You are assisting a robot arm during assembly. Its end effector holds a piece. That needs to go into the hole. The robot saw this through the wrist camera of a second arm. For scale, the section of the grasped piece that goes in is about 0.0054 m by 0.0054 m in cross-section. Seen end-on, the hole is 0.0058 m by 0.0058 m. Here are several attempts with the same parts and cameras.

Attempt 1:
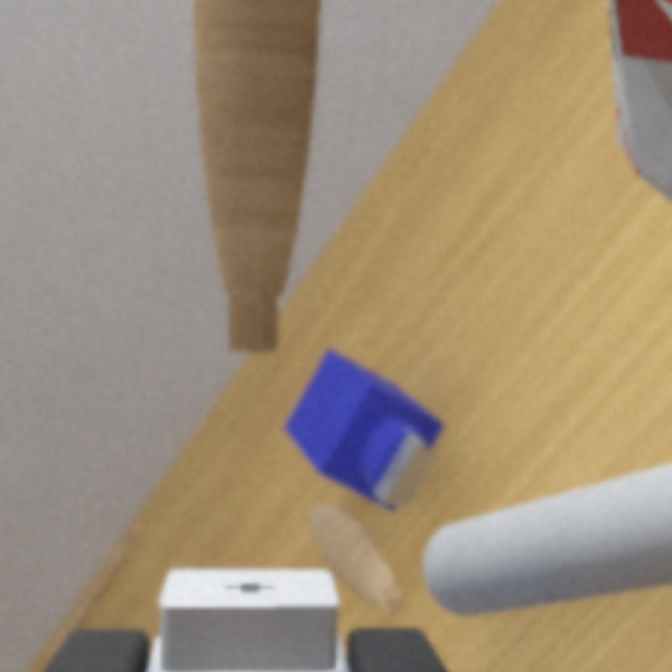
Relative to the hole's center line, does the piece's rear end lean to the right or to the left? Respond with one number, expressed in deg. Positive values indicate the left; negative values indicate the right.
0
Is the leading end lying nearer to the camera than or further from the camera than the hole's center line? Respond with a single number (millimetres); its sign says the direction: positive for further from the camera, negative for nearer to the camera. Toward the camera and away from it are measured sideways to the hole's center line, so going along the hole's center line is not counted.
0.0
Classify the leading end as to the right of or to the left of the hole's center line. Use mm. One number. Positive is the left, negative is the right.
0.0
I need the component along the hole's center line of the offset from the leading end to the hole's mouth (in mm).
27.3 mm

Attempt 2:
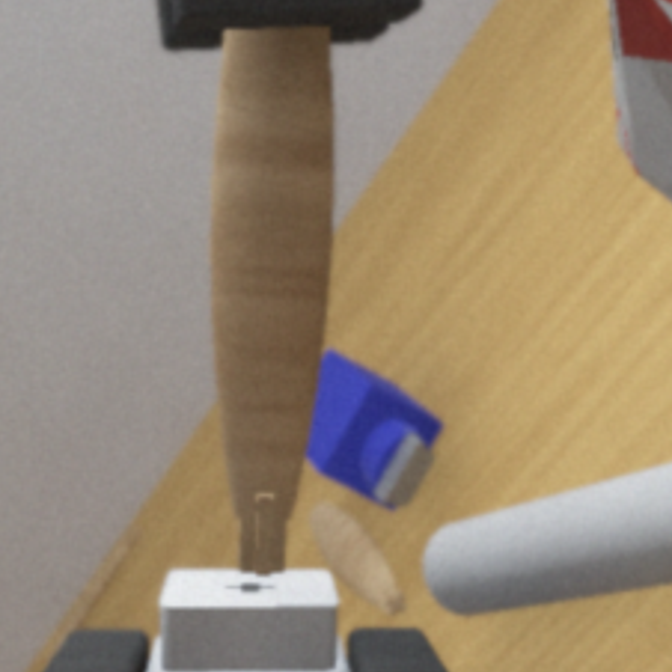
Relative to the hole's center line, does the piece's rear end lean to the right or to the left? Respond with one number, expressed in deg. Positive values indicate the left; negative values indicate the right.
-1
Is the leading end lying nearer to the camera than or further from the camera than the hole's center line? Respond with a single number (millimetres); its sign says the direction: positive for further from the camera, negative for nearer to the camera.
+3.2
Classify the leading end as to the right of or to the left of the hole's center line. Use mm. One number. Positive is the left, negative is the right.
-1.3
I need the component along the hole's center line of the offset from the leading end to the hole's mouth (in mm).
1.2 mm

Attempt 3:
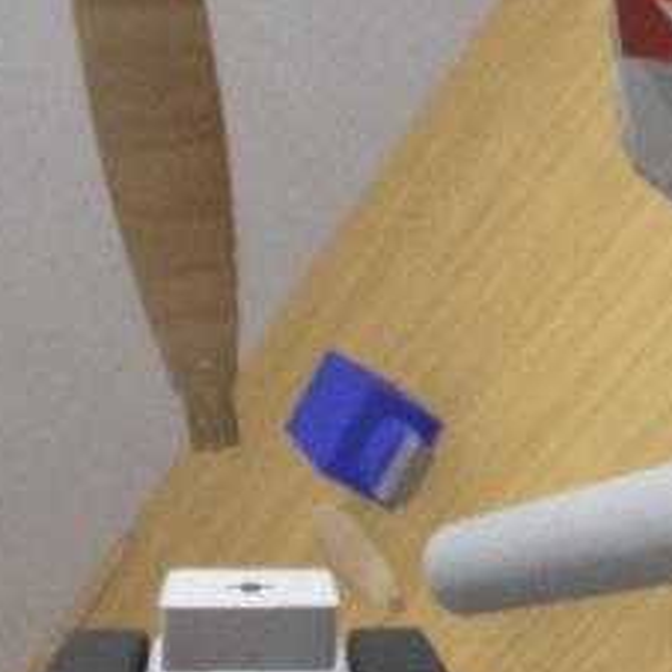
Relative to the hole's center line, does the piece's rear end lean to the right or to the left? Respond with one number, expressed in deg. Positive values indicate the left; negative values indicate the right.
+10
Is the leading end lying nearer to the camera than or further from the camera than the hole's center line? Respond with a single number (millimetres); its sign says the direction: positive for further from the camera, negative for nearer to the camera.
-4.0
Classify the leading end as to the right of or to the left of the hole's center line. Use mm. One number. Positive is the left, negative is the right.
+3.9
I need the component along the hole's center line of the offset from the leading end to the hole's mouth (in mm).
16.6 mm
